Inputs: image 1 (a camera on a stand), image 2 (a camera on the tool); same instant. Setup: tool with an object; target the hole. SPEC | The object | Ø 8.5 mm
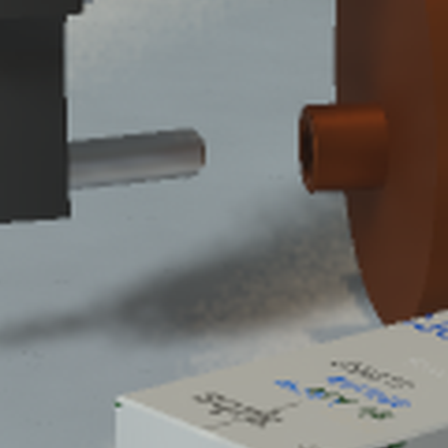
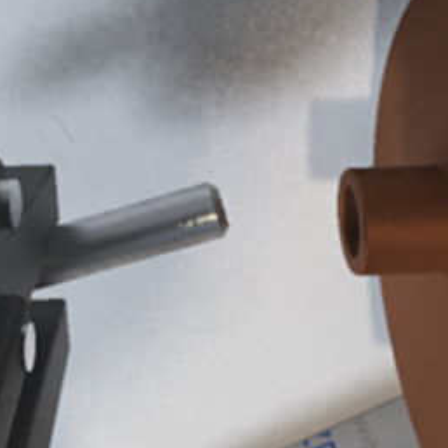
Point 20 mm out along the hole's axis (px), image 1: (191,155)
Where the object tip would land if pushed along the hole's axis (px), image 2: (349,202)
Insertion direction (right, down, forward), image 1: [0.93, -0.05, 0.36]
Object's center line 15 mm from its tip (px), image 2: (127,234)
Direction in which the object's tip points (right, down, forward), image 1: [0.81, -0.10, 0.58]
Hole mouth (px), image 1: (306,149)
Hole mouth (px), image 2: (349,221)
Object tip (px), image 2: (224,207)
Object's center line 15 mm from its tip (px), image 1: (117,160)
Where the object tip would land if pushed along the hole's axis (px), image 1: (303,145)
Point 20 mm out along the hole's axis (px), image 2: (212,226)
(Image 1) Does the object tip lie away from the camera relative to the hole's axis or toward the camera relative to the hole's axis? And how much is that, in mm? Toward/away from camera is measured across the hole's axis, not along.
3 mm away
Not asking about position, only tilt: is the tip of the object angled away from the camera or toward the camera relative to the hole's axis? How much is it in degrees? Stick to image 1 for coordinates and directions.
14.5° away
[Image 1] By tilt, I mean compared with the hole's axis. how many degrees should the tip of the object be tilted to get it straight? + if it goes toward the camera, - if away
+14.5°
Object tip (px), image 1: (199,151)
